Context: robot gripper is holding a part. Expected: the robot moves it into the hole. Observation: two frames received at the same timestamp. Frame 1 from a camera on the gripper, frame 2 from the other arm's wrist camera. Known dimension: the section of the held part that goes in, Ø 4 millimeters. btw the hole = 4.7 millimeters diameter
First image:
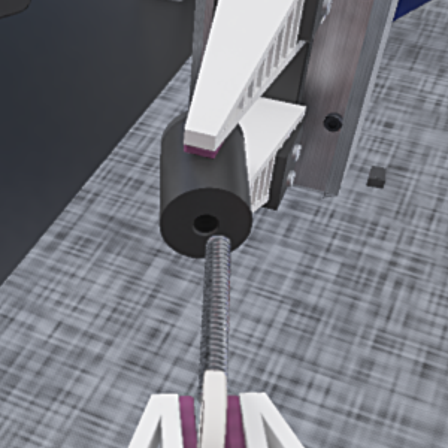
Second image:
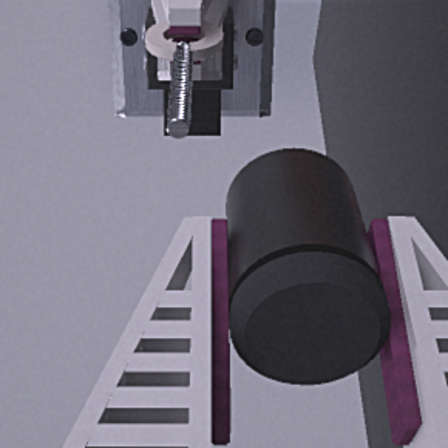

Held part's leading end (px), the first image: (218, 244)
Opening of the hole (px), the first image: (205, 225)
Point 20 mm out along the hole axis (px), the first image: (209, 301)
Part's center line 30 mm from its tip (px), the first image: (212, 399)
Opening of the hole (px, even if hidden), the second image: (290, 204)
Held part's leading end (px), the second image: (178, 129)
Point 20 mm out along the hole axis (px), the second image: (279, 138)
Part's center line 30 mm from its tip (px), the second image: (183, 51)
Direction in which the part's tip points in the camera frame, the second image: [0.00, 0.59, -0.80]
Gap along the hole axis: 23.2 mm
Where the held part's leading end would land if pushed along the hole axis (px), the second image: (172, 204)
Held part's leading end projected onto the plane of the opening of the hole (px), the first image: (213, 153)
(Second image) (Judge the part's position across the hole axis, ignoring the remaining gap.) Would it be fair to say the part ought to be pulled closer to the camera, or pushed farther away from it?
pushed
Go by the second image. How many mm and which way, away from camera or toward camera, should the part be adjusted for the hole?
0.9 mm away from the camera.
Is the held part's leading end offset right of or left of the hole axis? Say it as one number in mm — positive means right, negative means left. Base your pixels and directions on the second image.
-16.4
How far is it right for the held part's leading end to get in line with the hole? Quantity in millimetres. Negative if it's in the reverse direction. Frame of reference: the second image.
16.4
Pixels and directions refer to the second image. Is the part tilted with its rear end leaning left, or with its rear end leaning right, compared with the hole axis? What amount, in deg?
0°
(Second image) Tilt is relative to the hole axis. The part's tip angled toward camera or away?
away
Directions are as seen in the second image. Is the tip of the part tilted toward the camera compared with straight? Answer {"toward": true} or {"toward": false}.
{"toward": false}
